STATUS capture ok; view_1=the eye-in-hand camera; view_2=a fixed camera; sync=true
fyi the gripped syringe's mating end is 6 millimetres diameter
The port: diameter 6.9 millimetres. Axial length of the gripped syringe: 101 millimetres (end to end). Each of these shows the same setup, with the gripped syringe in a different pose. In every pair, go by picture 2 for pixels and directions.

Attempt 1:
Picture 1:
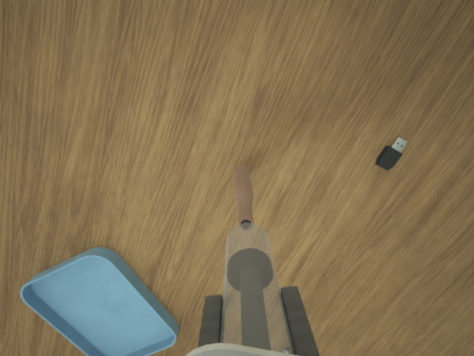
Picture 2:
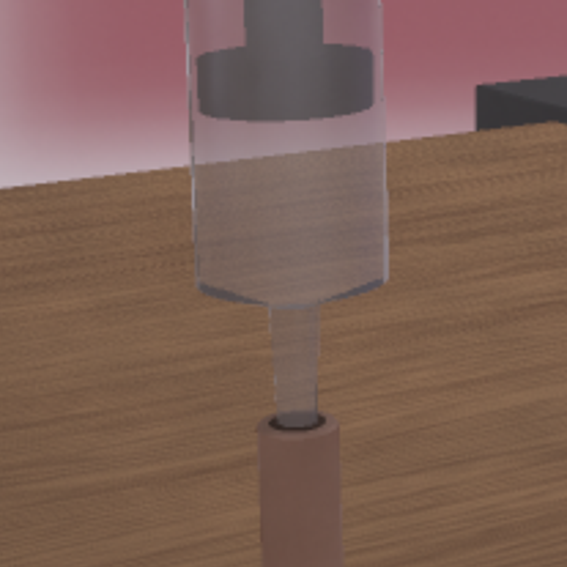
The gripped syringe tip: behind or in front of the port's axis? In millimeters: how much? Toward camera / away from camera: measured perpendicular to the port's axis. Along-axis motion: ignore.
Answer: 0.0 mm

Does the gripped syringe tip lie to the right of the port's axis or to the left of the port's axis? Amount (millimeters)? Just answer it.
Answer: 0.0 mm

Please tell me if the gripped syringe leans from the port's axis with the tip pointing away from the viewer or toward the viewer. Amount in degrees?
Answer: 0°

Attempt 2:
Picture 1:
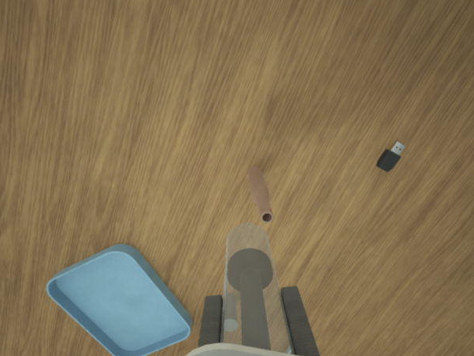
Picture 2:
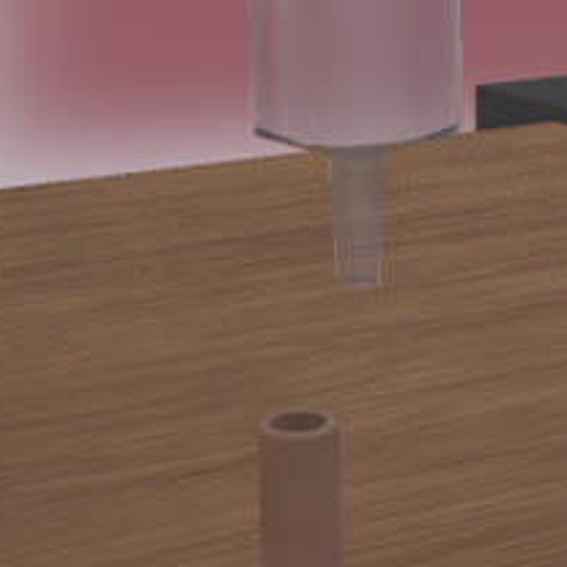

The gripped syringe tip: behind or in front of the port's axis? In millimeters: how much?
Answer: 15.6 mm in front

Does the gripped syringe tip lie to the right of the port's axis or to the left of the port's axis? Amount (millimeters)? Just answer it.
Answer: 7.5 mm right

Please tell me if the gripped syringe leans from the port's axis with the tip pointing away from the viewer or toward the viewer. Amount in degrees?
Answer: 1° toward

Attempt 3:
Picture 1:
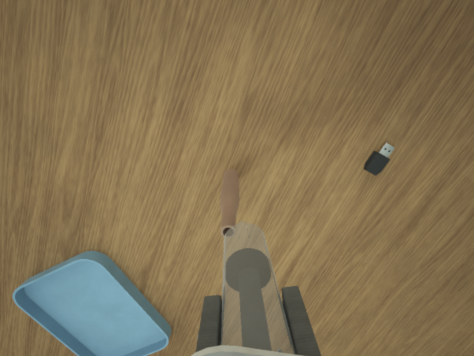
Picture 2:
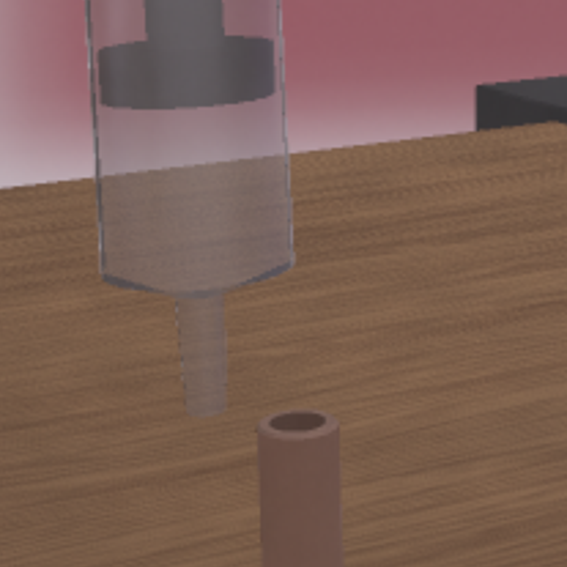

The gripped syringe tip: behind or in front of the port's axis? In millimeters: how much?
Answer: 2.2 mm behind

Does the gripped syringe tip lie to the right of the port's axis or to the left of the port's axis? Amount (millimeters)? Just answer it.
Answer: 10.8 mm left

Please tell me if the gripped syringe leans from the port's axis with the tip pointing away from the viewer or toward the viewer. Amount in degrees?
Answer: 2° toward

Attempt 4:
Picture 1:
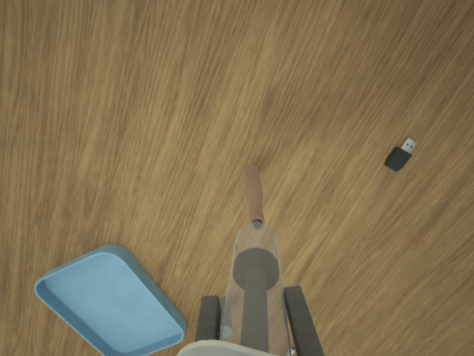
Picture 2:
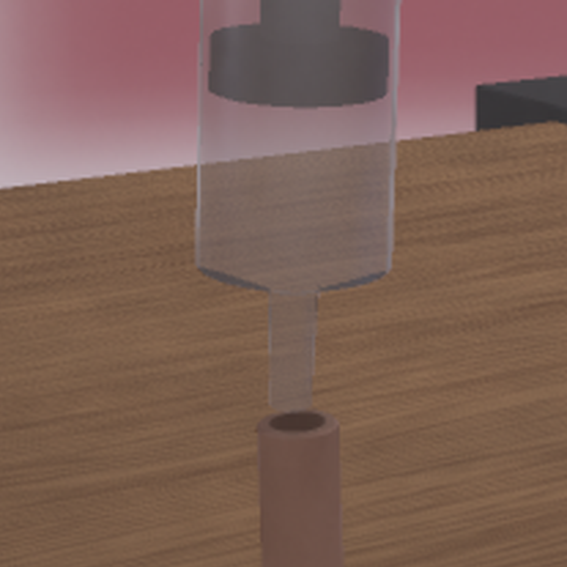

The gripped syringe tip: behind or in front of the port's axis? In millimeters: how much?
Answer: 1.6 mm in front

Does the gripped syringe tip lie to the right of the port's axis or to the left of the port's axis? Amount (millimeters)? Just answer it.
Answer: 0.8 mm left

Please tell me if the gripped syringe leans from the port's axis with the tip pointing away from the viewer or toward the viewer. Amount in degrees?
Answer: 3° away

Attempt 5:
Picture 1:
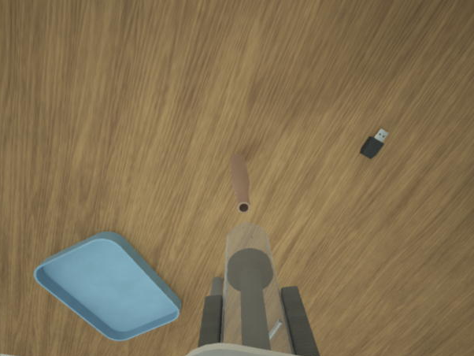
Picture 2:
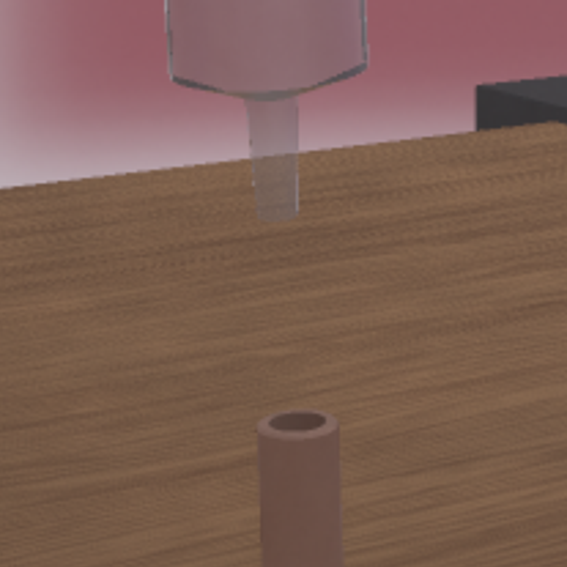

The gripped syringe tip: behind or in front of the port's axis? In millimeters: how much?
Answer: 1.9 mm in front

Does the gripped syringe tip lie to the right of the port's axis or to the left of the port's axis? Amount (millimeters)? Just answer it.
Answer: 1.5 mm left

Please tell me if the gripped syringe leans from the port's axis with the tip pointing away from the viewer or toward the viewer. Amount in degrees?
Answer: 3° away

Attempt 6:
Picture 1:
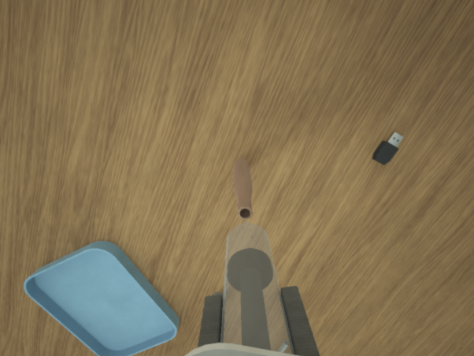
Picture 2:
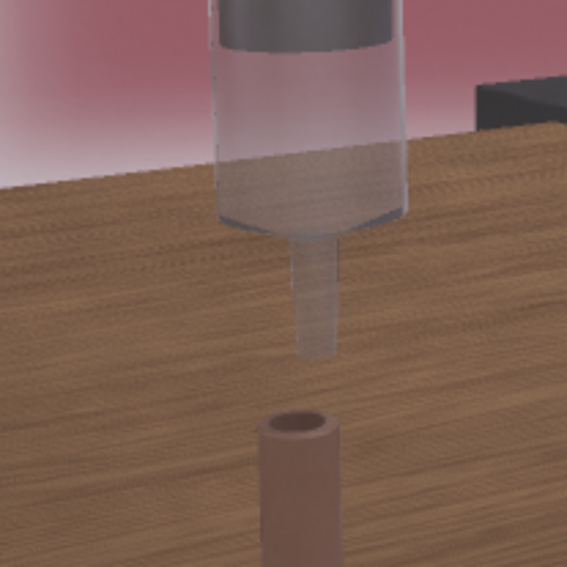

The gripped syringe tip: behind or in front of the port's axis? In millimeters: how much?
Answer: 3.2 mm behind

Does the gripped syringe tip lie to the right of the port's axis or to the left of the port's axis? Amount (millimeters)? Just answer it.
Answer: 2.6 mm right

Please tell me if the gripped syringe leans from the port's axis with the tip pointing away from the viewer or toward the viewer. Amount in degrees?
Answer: 0°
